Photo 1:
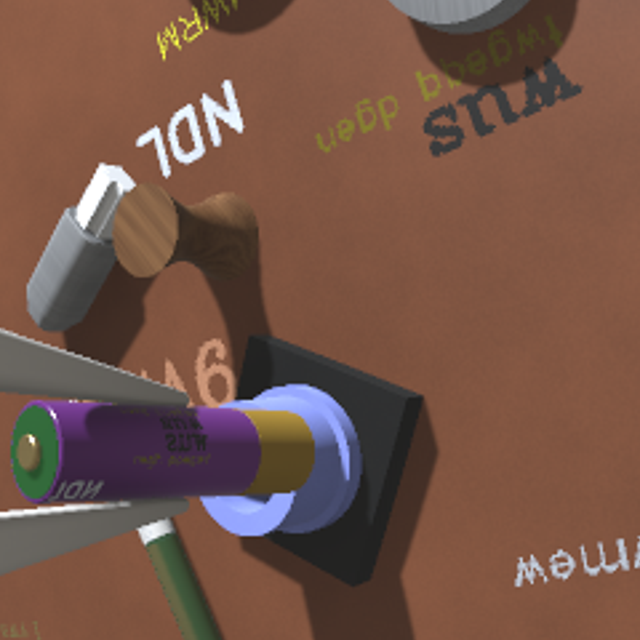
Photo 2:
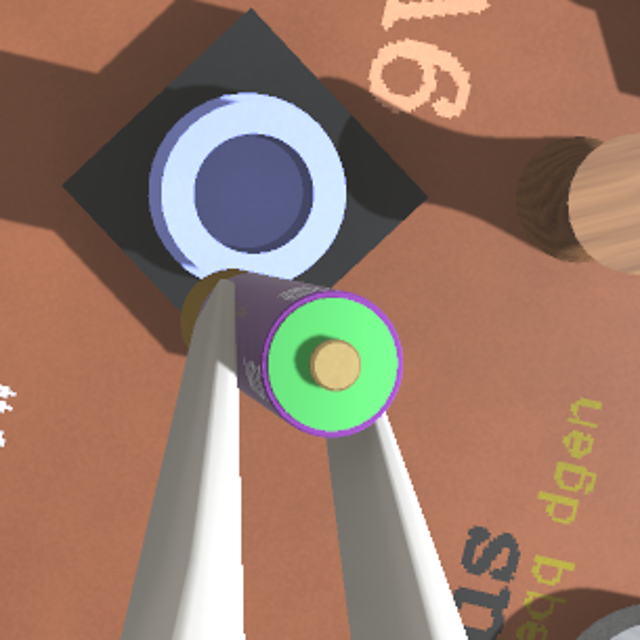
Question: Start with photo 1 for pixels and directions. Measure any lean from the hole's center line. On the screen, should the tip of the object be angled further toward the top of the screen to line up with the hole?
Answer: Yes
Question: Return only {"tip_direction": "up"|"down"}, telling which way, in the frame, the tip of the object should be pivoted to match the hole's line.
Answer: {"tip_direction": "up"}
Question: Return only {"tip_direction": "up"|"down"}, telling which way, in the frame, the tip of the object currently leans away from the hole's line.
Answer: {"tip_direction": "down"}
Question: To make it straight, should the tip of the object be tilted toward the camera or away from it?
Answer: The tip should be tilted 4° away from the camera.
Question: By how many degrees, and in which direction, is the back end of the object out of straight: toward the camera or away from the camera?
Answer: 4°, away from the camera
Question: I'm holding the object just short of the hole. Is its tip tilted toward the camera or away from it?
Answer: Toward the camera.
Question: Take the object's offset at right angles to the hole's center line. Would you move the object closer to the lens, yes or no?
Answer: No
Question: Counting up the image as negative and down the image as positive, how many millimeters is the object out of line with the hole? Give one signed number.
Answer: -1.6 mm
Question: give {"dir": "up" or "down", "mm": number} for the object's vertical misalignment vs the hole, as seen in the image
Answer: {"dir": "up", "mm": 1.6}
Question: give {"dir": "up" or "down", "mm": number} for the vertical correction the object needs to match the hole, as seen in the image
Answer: {"dir": "down", "mm": 1.6}
